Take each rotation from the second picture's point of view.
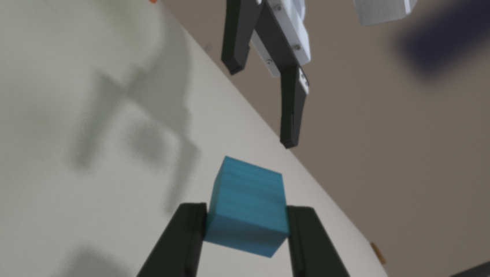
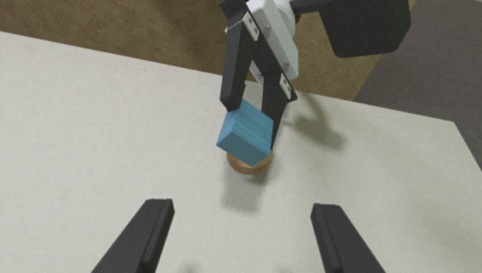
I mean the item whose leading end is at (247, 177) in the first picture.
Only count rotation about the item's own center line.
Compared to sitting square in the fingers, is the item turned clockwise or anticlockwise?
anticlockwise
